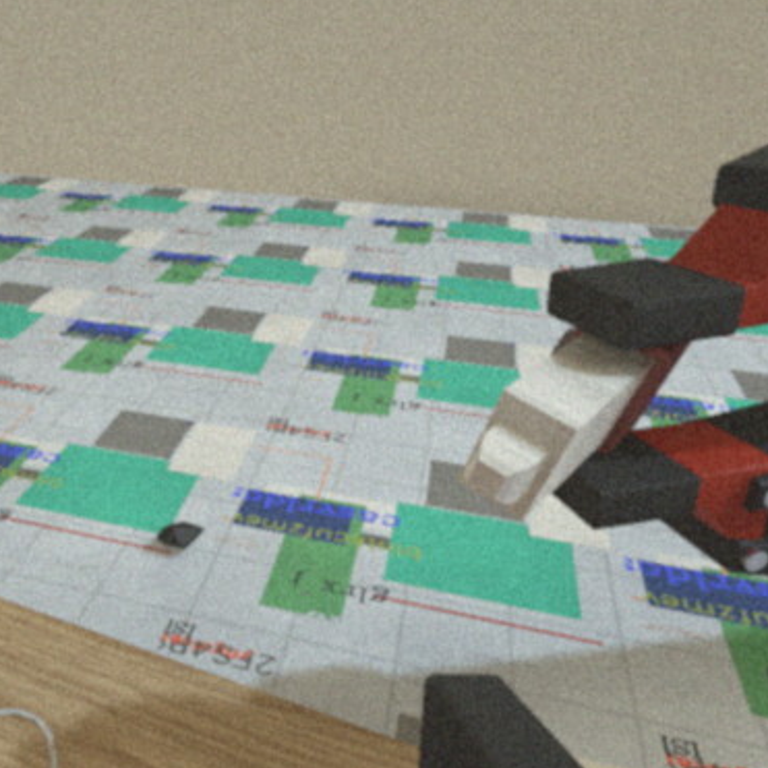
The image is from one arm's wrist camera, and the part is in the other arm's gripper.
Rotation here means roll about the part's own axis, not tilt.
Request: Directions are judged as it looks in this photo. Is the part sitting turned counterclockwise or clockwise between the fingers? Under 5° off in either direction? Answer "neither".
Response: clockwise
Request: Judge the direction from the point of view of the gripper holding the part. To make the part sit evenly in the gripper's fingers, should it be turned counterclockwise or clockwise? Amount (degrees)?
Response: clockwise, 20°
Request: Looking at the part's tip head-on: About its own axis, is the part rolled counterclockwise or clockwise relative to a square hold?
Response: clockwise
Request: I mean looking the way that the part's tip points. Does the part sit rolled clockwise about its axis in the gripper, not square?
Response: no
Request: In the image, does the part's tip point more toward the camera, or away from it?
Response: toward
